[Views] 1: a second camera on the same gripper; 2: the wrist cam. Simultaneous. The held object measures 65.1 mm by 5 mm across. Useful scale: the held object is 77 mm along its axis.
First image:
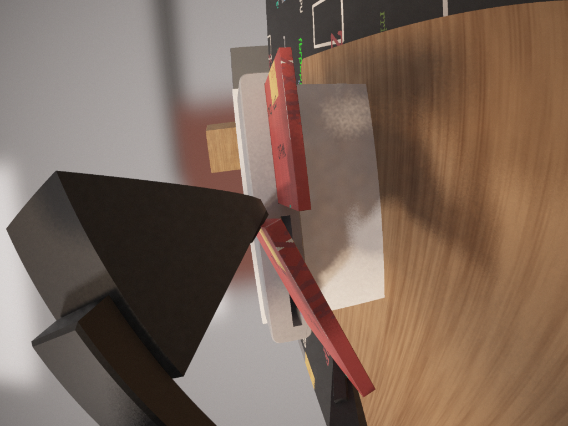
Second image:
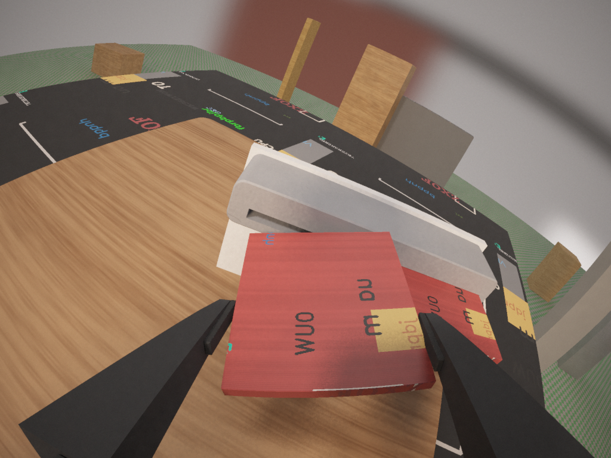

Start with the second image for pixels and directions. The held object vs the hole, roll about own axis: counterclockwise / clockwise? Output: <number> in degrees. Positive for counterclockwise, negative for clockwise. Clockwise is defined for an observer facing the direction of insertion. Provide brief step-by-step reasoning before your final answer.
Across its leading end, its midline runs from (250, 237) to (388, 235)
Matched to the hole, that would run from (252, 216) to (380, 254)
So it's rolled about 21° counterclockwise
Answer: 21

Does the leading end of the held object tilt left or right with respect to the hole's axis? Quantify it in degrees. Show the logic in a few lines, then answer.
Leading end at (320, 236)
50 mm back along its center line: (326, 324)
If it were straight, that would be at (310, 319)
The difference has a component of 16.2 px right
At about 2.9 px/mm, that's 16.2 / 2.9 = 5.6 mm
Its tail end leans asin(5.6 / 50) = 6° that way, so its leading end points left
Answer: 6° left

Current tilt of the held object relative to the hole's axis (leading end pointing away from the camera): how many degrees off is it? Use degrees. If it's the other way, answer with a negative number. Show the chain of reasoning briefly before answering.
Leading end at (320, 236)
50 mm back along its center line: (326, 324)
If it were straight, that would be at (310, 319)
The difference has a component of 3.5 px farther from the camera
At about 1.84 px/mm, that's 3.5 / 1.84 = 1.9 mm
Its tail end leans asin(1.9 / 50) = 2° that way, so its leading end points closer to the camera
Answer: -2

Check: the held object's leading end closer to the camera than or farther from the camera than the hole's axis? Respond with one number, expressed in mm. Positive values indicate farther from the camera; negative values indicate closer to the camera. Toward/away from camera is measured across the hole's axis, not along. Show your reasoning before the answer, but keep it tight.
The second image: leading end at (320, 236), hole at (311, 237)
The first image: leading end at (283, 274), hole at (291, 274)
Let g be the gap along the axis, d the offset away from the second image's camera, and s the offset to the right in the second image
s ≈ 4.0 mm
In the second image it looks -0.9 mm out along the axis: 0.58 g + 0.82 d - 0.02 s = -0.9
In the first image it looks -3.7 mm across the axis (right is positive): 0.98 d + 0.18 s = -3.7
Solving: g = 5.0 mm, d = -4.5 mm
Answer: -4.5
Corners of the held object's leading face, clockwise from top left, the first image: (249, 223), (257, 218), (315, 319), (307, 324)
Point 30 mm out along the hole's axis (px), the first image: (305, 293)
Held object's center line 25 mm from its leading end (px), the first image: (292, 284)
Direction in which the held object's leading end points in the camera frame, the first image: [-0.17, 0.02, 0.99]
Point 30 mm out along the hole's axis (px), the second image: (305, 279)
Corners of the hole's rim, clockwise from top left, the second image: (248, 208), (374, 255), (369, 263), (245, 217)
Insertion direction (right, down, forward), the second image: [0.10, -0.55, 0.83]
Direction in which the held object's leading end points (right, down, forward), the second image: [-0.01, -0.59, 0.81]
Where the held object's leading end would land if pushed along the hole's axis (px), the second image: (320, 230)
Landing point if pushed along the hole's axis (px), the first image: (281, 271)
